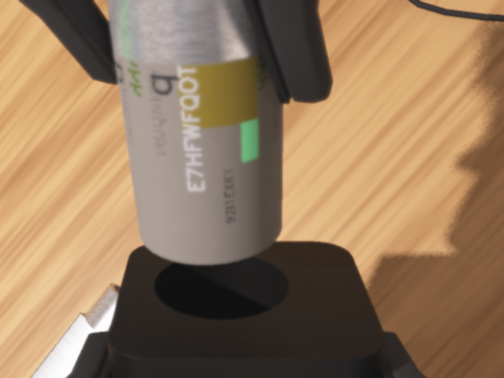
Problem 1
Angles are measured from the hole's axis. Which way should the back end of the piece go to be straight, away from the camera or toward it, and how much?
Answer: Away from the camera, 6 degrees.
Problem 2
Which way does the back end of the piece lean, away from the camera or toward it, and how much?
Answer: Toward the camera, 6 degrees.
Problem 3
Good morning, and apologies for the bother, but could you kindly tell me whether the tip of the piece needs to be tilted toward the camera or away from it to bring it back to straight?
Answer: Toward
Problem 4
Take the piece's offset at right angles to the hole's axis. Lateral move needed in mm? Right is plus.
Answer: 2.0 mm
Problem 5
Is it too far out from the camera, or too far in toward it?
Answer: Too far in toward the camera, 5.9 mm.
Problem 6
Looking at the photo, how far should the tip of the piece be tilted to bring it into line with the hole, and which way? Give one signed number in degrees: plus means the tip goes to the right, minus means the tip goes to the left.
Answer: -3°
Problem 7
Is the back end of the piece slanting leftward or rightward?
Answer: It slants leftward.
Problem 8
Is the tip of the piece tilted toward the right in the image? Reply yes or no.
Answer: yes
